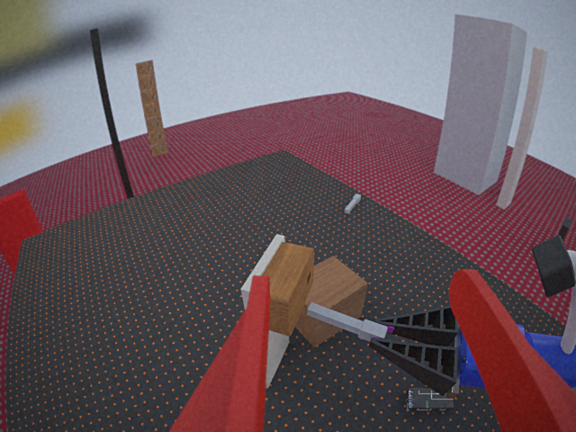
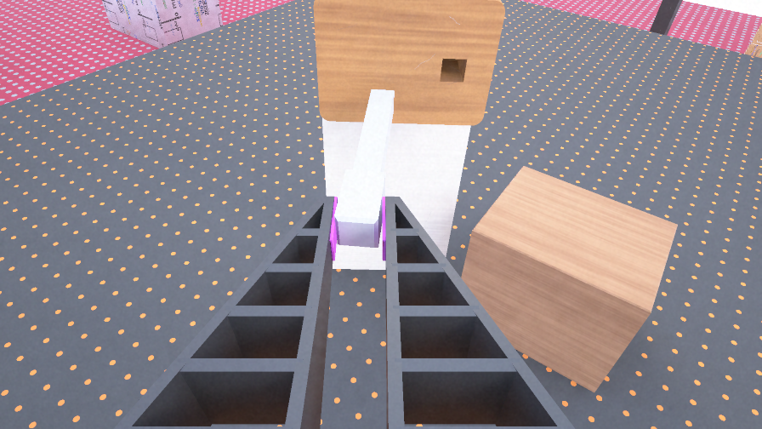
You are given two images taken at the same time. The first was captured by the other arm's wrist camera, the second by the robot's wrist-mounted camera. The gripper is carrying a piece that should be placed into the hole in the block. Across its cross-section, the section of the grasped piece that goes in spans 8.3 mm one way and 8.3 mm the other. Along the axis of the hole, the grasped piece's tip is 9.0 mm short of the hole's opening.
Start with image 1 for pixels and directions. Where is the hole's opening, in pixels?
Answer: [308, 278]

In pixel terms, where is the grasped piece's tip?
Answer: [309, 308]

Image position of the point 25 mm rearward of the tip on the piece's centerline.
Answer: [336, 319]

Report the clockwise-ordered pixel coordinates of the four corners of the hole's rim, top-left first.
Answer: [310, 271], [310, 278], [307, 285], [307, 278]

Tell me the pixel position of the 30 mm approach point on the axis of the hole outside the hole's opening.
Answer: [341, 286]

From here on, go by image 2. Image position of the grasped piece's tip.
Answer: [382, 99]

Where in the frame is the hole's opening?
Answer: [453, 70]

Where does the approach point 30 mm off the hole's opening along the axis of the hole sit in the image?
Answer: [463, 111]

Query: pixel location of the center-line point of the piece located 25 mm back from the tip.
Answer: [374, 140]

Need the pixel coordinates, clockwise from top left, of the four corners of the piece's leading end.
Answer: [371, 89], [394, 90], [393, 110], [371, 108]

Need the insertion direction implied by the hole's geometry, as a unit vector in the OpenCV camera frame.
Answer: [0.00, -0.67, 0.74]

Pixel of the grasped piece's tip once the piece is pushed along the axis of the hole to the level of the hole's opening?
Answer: [382, 88]

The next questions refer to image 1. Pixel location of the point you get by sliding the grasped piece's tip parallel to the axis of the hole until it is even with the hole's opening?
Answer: [299, 305]

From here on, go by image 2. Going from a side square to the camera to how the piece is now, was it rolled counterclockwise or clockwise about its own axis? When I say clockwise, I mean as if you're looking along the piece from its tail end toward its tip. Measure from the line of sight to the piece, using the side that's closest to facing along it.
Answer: counterclockwise

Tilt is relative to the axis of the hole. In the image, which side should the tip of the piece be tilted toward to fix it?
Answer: Left

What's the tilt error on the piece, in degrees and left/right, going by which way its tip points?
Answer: 7° right

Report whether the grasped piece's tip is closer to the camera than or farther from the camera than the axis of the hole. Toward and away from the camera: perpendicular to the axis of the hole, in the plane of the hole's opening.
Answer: farther

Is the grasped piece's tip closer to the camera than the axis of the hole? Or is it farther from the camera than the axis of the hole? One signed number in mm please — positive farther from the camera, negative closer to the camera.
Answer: 2.6

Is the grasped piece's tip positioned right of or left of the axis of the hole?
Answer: left

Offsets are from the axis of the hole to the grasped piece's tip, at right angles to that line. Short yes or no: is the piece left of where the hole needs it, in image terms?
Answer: Yes

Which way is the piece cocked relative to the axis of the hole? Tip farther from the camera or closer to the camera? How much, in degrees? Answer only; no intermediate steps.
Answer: 2° closer

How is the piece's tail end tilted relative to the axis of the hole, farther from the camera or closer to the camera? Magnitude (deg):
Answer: 2° farther

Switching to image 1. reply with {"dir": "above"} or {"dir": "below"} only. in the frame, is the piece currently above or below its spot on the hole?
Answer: {"dir": "below"}

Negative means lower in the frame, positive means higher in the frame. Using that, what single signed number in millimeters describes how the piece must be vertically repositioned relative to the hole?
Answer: +25.3 mm
